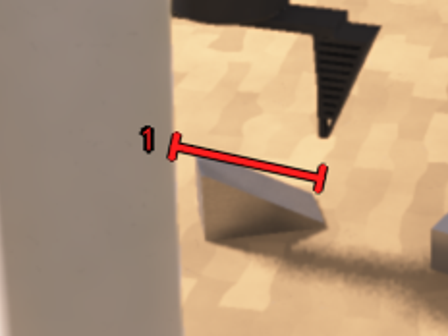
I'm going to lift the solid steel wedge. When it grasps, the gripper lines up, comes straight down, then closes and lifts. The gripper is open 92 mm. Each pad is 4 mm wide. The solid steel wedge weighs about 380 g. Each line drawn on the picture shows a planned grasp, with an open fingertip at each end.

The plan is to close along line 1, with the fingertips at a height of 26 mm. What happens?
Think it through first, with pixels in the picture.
Open fingertips: [174, 146] and [320, 178]
Way in: clear.
Between the pads: nothing. They close 2 mm short of it.
Answer: The fingers miss it, and close on air.
